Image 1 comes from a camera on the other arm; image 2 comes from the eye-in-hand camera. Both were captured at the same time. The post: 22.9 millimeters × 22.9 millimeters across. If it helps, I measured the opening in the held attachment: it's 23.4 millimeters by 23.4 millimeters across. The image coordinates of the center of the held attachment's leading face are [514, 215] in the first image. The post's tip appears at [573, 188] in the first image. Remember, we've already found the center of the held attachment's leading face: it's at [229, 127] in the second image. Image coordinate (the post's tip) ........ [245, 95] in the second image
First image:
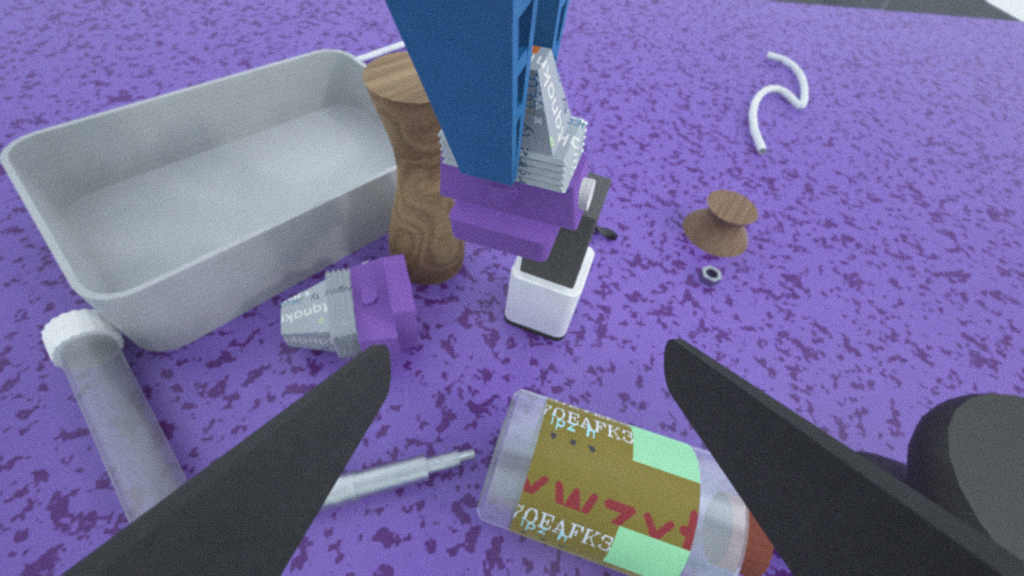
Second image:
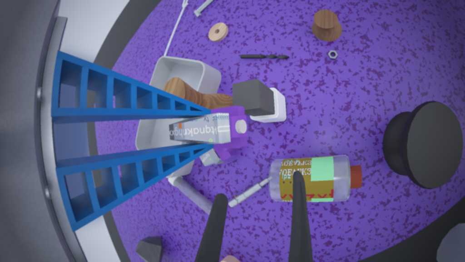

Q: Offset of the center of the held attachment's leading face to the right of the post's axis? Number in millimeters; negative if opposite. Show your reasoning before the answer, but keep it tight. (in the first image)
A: Leading end at [514, 215], post at [573, 188]
Gap along the axis ≈ 3.0 mm
Pushed straight on, it lands at [513, 221]
Its miss has a component of 51.8 px left
Scale that way ≈ 3.02 px/mm
Offset = 51.8 / 3.02 = 17.2 mm
Final answer: -17.2

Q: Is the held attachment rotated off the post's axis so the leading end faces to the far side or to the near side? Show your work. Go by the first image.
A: Leading end at [514, 215]
10 mm back along its center line: [514, 191]
If it were straight, that would be at [517, 190]
The difference has a component of 1.9 px to the near side
At about 2.26 px/mm, that's 1.9 / 2.26 = 0.8 mm
Its tail end leans asin(0.8 / 10) = 5° that way, so its leading end points to the far side
Final answer: Far side

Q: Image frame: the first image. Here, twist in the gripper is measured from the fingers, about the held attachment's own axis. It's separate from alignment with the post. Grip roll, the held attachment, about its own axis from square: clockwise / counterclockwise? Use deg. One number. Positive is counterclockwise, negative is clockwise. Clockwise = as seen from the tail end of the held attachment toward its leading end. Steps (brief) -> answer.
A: Across its leading end, its midline runs from [470, 203] to [560, 227]
Square in the fingers, that would run from [470, 203] to [560, 227]
So it's rolled about 0°
Final answer: 0

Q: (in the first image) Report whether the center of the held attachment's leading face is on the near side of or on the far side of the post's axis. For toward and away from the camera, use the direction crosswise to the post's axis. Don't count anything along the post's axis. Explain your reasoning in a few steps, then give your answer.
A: The first image: leading end at [514, 215], post at [573, 188]
The second image: leading end at [229, 127], post at [245, 95]
Let g be the gap along the axis, d the offset away from the first image's camera, and s the offset to the right in the first image
s ≈ -17.1 mm
In the first image it looks -12.0 mm out along the axis: 0.78 g + 0.62 d + 0.04 s = -12.0
In the second image it looks 27.8 mm across the axis (down is positive): -0.75 d - 0.66 s = 27.8
Solving: g = 3.0 mm, d = -22.0 mm
Final answer: Near side

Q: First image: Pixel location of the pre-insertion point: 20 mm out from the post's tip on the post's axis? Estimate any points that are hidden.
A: [587, 138]

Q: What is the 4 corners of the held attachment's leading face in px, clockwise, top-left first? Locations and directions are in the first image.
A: [487, 172], [573, 194], [545, 264], [450, 237]

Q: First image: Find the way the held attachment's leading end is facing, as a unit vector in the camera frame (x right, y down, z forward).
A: [0.01, 0.55, 0.83]

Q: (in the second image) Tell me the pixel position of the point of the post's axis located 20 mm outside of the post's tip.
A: [232, 88]

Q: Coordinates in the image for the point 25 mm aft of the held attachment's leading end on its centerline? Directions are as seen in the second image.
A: [207, 129]

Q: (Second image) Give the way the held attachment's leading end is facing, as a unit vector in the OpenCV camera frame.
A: [0.58, -0.06, 0.81]

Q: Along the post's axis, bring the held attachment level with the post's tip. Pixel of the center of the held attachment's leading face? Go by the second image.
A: [231, 127]

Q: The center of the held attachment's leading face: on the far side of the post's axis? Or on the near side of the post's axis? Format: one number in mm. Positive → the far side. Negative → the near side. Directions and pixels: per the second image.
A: 4.2

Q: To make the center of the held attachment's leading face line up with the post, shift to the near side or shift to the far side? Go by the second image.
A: Near side
